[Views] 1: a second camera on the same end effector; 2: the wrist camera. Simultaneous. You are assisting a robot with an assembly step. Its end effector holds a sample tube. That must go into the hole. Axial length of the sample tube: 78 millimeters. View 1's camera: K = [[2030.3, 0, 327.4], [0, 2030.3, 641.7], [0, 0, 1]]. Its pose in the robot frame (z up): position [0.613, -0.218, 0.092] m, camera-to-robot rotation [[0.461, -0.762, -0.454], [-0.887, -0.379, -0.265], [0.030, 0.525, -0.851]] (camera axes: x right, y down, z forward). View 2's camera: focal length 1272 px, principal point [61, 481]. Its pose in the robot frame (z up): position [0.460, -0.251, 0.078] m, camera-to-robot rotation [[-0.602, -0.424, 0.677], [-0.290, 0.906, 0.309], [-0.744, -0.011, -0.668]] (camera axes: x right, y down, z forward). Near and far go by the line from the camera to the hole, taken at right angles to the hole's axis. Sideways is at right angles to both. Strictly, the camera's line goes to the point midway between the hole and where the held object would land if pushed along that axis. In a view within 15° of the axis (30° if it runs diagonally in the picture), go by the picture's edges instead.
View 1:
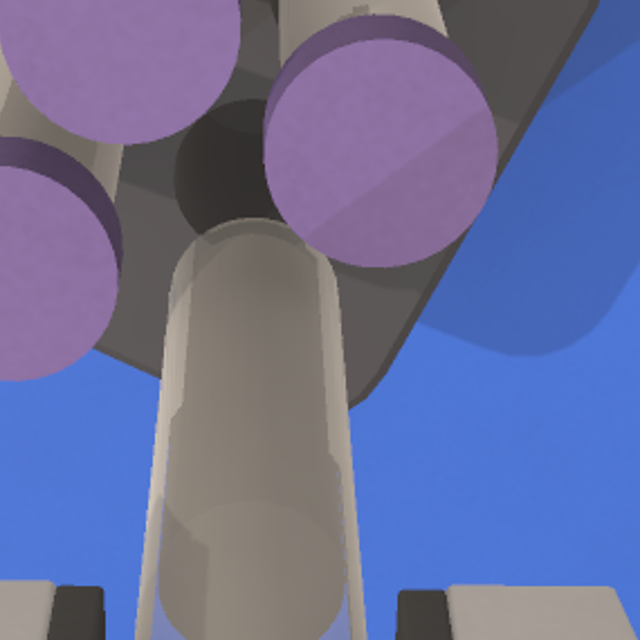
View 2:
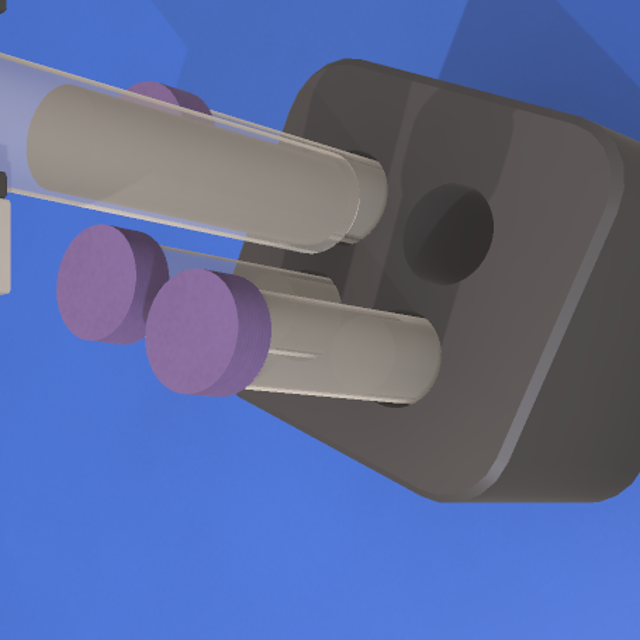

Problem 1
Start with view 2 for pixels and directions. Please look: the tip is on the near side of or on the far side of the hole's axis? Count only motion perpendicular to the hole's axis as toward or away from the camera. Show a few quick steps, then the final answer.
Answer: View 2: tip at [321, 203], hole at [447, 234]
View 1: tip at [254, 293], hole at [254, 179]
Let g be the gap along the axis, d the offset away from view 2's camera, and s the offset downward in view 2
s ≈ 0.2 mm
In view 2 it looks 15.5 mm out along the axis: 0.54 g + 0.84 d = 15.5
In view 1 it looks 8.3 mm out along the axis: 0.32 g - 0.88 d - 0.35 s = 8.3
Solving: g = 27.8 mm, d = 0.6 mm
Answer: Far side
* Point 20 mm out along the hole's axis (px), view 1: [254, 264]
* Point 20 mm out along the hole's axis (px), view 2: [361, 212]
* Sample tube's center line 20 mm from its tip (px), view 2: [214, 176]
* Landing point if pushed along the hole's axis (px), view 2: [442, 235]
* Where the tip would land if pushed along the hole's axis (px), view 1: [254, 172]
